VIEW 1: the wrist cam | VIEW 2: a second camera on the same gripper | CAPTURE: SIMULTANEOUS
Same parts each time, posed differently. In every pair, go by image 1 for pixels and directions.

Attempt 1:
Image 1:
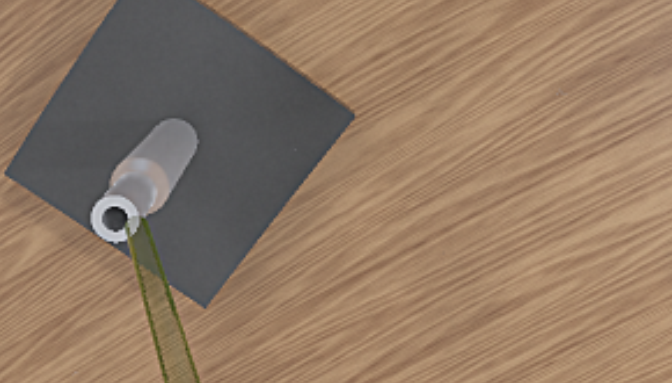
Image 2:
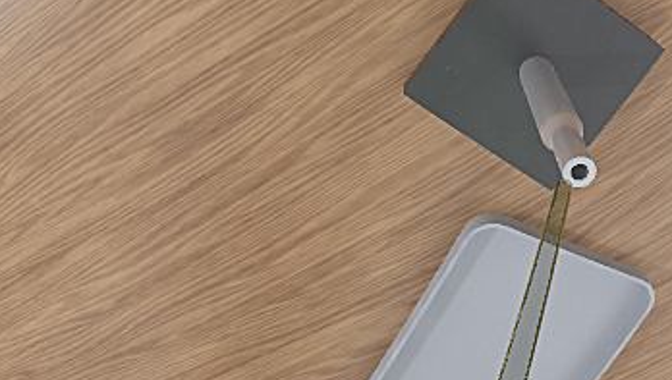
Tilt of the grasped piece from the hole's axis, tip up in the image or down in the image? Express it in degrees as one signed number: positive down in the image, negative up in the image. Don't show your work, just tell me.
-5.1

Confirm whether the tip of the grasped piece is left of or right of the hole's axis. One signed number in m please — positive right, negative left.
0.007

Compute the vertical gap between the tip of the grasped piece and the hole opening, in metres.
0.010

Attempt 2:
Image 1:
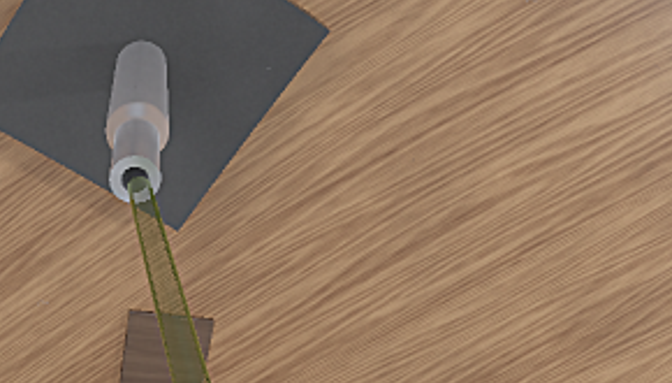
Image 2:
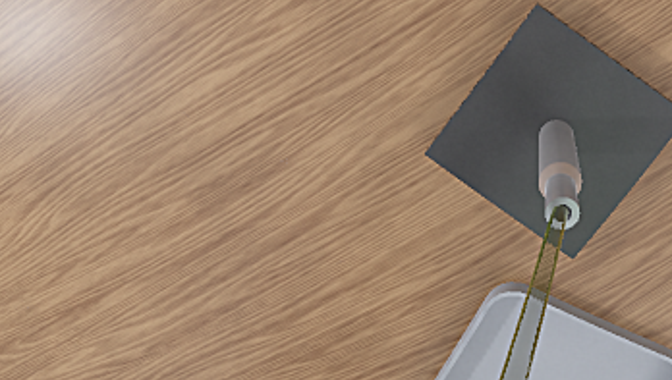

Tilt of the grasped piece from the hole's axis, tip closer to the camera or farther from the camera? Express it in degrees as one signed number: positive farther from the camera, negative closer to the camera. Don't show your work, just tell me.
0.6

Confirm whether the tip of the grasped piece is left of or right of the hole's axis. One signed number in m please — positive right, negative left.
0.001

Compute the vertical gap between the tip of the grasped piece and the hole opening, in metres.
0.003
